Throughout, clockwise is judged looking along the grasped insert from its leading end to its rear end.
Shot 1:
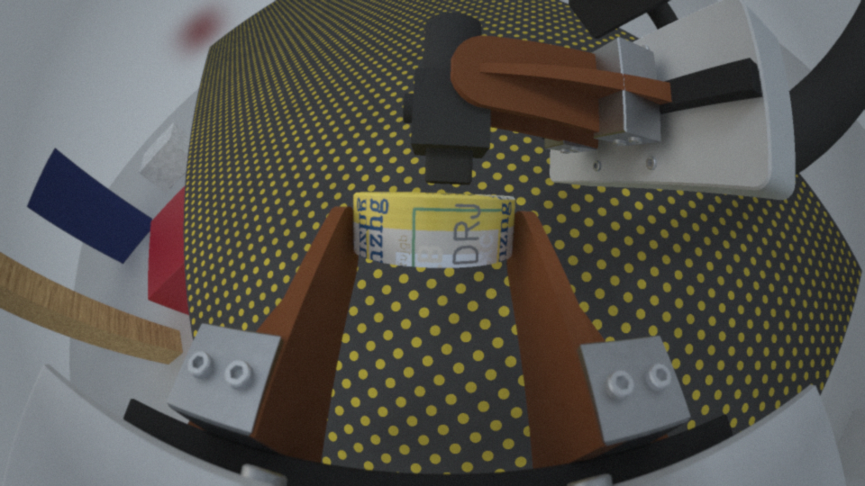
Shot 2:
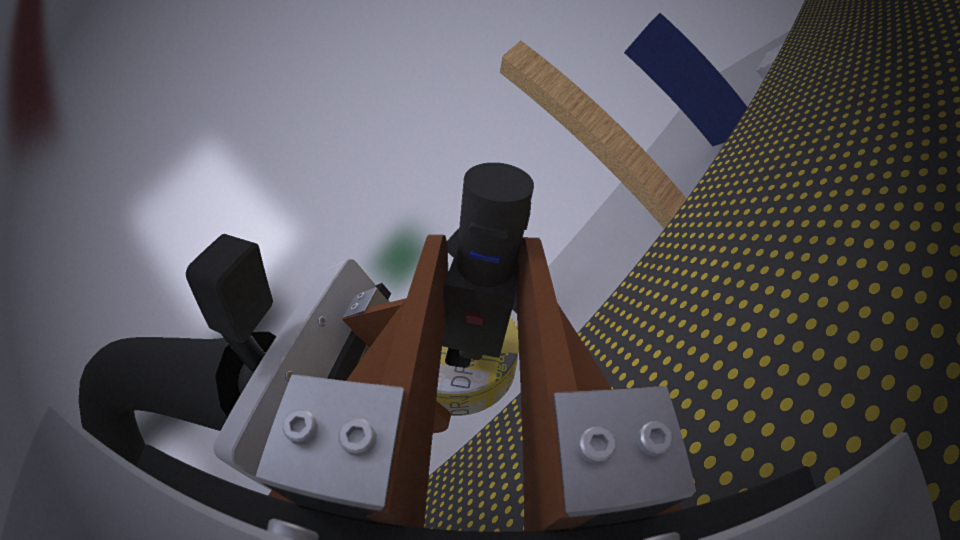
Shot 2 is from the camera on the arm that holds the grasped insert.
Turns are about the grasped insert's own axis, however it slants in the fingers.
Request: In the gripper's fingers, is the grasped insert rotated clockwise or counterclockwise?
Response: counterclockwise
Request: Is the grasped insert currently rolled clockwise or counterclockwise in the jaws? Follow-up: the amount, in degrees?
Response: counterclockwise, 8.0°
